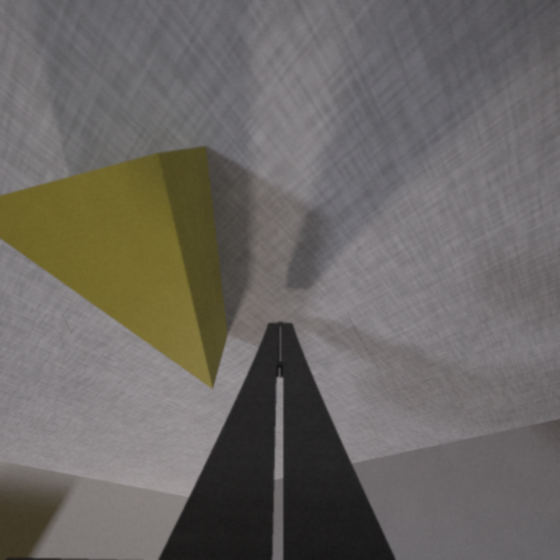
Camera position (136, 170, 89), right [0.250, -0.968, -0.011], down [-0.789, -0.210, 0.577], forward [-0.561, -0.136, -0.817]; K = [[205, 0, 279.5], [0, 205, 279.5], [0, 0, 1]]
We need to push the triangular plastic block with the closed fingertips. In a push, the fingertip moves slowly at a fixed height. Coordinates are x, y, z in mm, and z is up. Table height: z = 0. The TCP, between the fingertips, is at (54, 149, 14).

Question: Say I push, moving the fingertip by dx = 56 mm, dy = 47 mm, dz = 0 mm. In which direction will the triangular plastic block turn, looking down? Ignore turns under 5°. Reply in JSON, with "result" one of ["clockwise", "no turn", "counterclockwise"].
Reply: {"result": "counterclockwise"}
